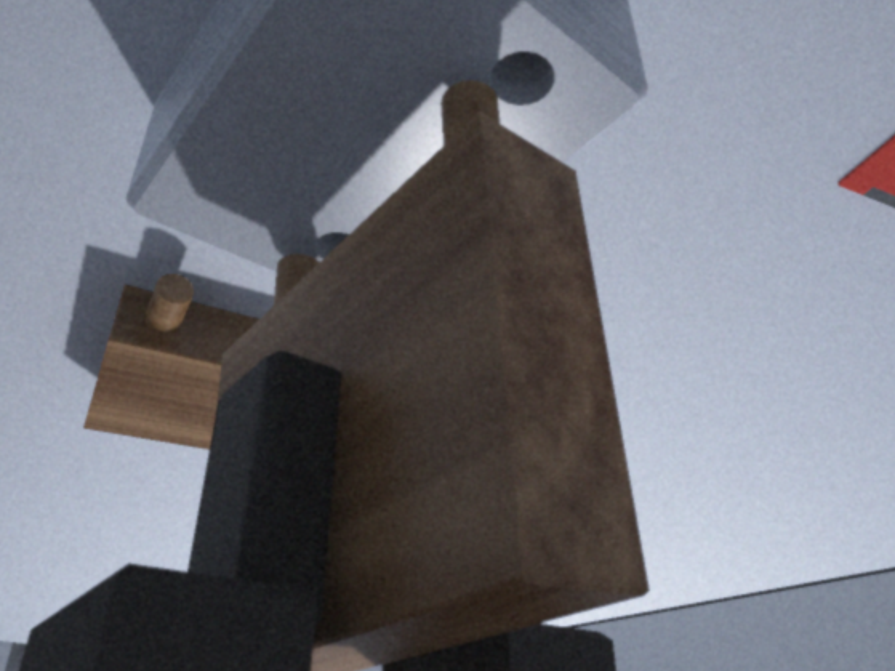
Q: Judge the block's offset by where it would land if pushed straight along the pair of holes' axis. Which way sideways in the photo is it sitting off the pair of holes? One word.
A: left
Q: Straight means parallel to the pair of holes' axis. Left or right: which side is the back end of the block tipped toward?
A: Right
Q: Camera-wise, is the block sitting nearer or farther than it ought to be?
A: farther
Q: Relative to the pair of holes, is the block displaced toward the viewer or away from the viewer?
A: Away from the viewer
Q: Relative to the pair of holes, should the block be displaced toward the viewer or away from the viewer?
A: Toward the viewer
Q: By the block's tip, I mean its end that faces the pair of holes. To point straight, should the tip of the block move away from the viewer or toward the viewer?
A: away
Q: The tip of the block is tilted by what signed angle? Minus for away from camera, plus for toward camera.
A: +2°
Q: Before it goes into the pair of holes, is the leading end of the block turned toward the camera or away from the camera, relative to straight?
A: toward
